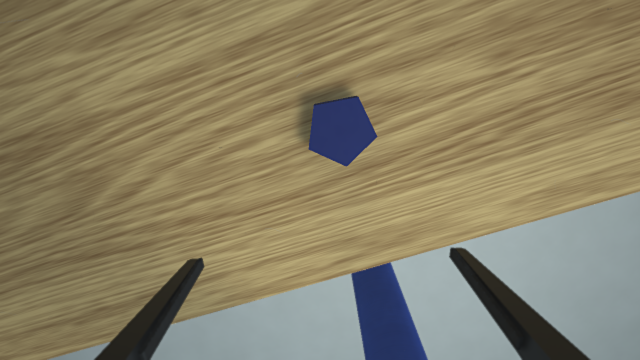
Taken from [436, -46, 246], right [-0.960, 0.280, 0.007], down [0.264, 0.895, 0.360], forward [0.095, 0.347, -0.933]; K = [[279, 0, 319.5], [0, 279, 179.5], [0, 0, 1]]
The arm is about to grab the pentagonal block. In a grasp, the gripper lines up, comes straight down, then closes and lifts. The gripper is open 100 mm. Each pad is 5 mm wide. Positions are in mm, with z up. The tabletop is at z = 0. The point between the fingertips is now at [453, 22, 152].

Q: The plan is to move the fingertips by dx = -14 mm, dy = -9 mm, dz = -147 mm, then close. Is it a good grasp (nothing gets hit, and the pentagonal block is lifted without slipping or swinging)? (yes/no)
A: yes

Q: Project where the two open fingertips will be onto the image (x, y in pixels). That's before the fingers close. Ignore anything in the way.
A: [277, 144] and [391, 139]

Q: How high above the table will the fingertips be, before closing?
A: 5 mm

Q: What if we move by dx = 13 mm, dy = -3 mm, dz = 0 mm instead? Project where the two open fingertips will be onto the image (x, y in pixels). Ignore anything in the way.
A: [171, 263] and [416, 253]
